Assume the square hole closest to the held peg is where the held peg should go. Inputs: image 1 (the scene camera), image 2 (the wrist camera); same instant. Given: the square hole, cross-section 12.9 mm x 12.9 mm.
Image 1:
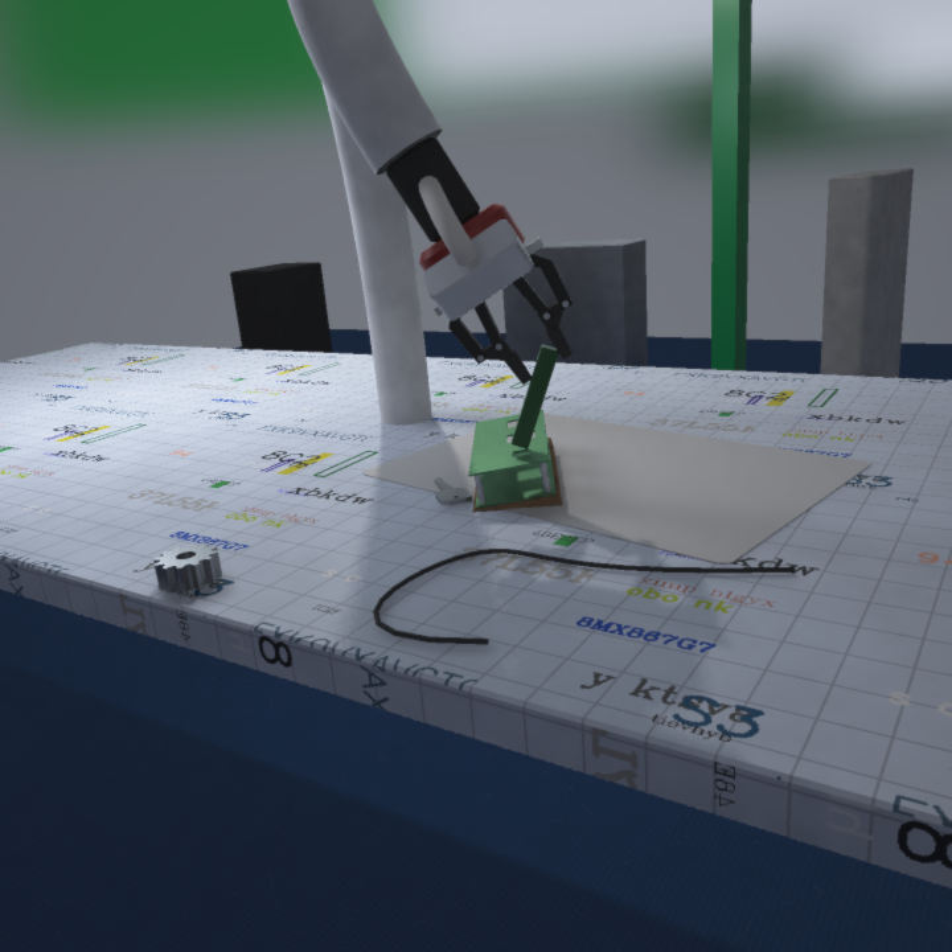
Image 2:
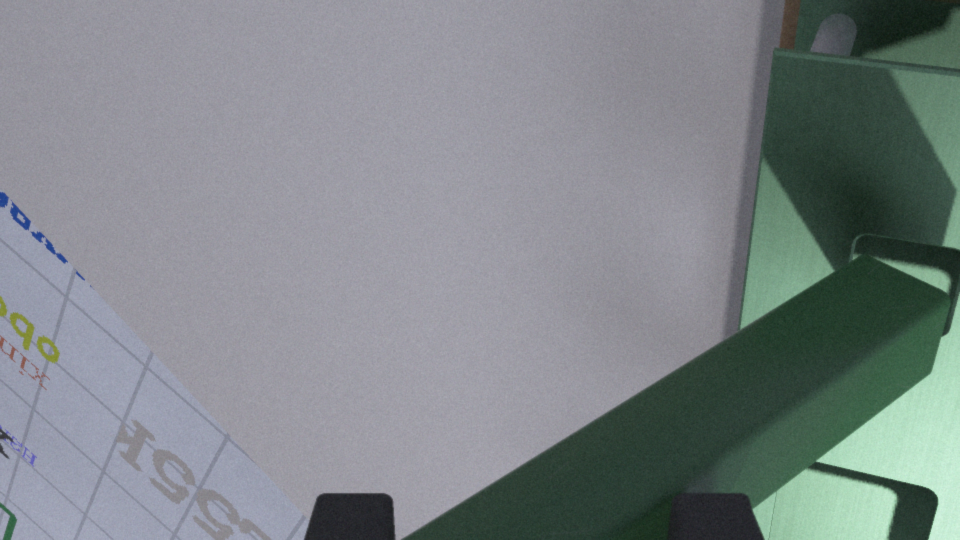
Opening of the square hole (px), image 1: (521, 452)
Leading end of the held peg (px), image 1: (519, 444)
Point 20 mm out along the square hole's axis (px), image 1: (516, 426)
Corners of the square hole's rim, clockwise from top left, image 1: (512, 451), (529, 448), (530, 453), (512, 457)
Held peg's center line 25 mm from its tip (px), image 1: (529, 412)
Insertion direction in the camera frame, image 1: [0.20, 0.93, 0.30]
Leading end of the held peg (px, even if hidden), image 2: (897, 312)
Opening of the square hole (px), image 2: (901, 286)
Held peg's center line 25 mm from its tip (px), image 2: (772, 398)
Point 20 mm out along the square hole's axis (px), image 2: (888, 377)
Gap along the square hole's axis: 6.2 mm
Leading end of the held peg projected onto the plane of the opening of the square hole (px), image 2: (901, 286)
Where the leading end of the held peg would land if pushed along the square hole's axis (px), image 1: (521, 452)
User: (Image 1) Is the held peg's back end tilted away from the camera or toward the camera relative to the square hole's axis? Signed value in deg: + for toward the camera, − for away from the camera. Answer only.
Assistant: 1
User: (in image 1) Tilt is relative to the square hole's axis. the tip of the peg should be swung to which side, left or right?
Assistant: right
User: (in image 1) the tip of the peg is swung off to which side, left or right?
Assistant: left
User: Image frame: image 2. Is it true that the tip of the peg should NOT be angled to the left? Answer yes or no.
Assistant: no
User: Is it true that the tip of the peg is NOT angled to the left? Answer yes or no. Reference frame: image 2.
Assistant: yes
